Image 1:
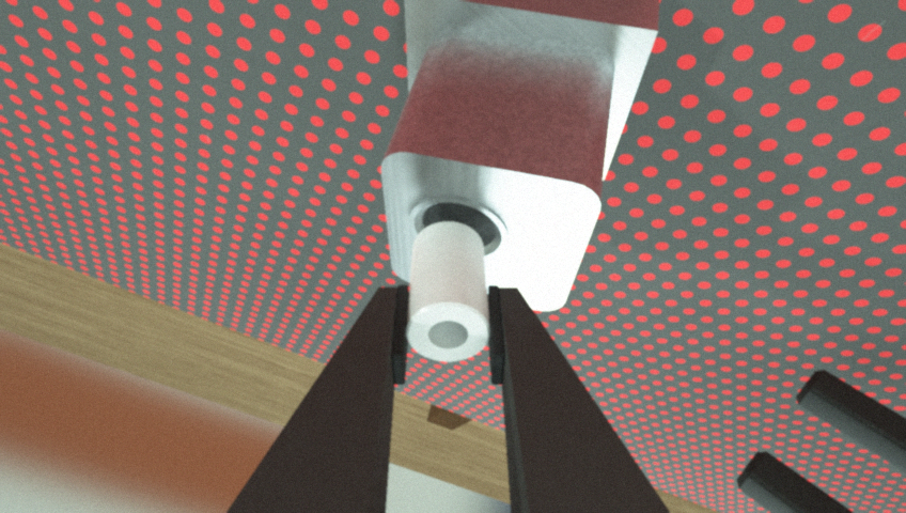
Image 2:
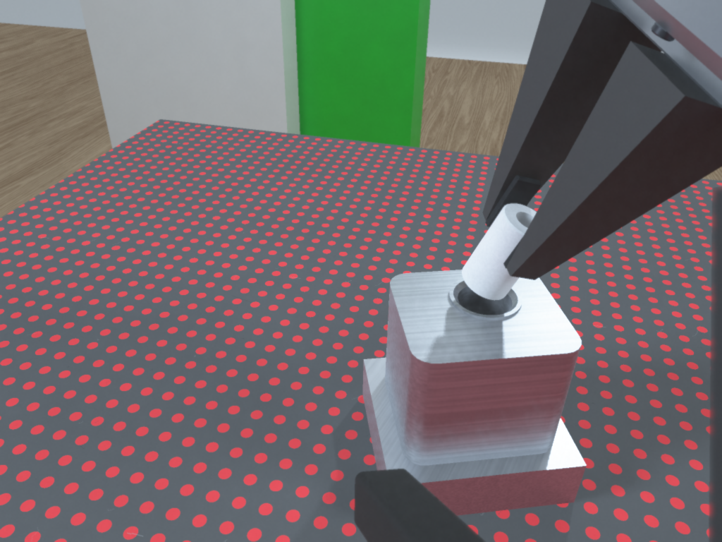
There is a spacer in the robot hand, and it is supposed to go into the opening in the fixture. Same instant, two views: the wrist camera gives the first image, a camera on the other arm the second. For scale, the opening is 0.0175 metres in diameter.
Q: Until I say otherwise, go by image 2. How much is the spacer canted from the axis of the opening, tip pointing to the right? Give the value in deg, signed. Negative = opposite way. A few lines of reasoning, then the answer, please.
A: Tip at (484, 281)
20 mm back along its center line: (516, 235)
If it were straight, that would be at (493, 225)
The difference has a component of 25.1 px to the right
At about 3.43 px/mm, that's 25.1 / 3.43 = 7.3 mm
Its tail end leans asin(7.3 / 20) = 21° that way, so its tip points to the left
So: -21
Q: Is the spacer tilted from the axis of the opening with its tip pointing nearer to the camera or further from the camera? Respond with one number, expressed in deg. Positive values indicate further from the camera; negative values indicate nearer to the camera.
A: 4
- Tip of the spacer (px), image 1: (448, 250)
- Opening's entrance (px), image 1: (457, 232)
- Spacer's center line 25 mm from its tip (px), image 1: (448, 330)
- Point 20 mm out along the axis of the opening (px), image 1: (437, 306)
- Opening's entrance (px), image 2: (485, 295)
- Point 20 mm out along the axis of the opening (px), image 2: (494, 242)
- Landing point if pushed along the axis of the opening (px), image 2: (482, 294)
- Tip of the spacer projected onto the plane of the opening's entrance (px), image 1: (453, 232)
